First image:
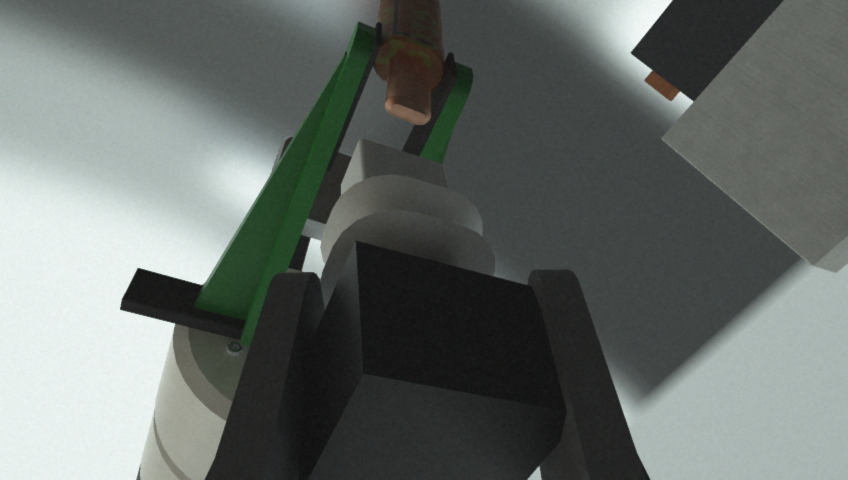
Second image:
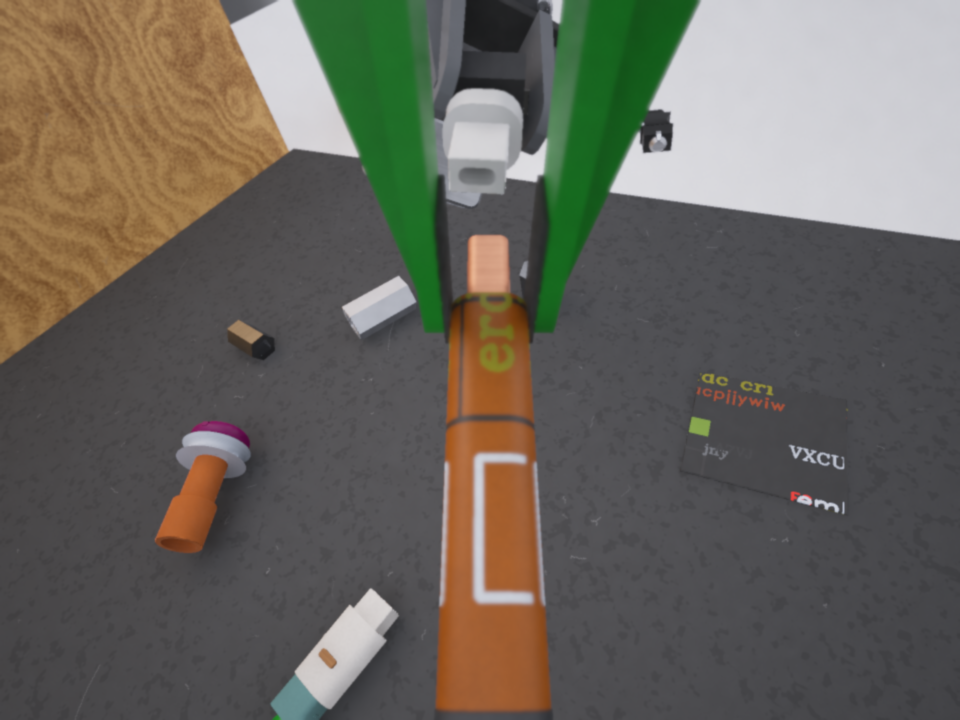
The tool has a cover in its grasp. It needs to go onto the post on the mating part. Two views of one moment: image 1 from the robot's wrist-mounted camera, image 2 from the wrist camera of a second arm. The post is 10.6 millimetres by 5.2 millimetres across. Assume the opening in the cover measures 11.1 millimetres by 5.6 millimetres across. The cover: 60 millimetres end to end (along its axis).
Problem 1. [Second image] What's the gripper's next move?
Tilt the cover's tail end 4° to the left and 7° toward the viewer, pivoting on its leading end. Shift the cover 3.0 mm to the right. Then push it straight on.

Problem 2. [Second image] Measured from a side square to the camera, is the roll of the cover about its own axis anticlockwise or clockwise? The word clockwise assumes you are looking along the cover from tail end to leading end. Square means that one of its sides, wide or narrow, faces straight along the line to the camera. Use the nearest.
clockwise

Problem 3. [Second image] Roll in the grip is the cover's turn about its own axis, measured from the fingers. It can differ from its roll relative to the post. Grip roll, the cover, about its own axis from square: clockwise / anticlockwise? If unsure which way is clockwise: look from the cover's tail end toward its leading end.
clockwise
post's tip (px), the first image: [408, 113]
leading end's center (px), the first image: [391, 175]
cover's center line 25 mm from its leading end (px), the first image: [405, 258]
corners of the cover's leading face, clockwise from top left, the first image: [359, 136], [444, 163], [420, 210], [339, 187]
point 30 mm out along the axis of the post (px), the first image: [406, 197]
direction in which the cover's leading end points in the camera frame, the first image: [-0.12, -0.60, 0.79]
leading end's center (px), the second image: [477, 176]
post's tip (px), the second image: [488, 239]
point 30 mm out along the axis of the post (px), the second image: [487, 165]
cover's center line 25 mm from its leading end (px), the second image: [483, 133]
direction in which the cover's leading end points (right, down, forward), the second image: [-0.07, 0.78, -0.62]
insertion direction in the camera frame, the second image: [0.00, 0.85, -0.52]
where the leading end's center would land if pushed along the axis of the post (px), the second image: [476, 239]
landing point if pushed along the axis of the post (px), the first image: [395, 108]
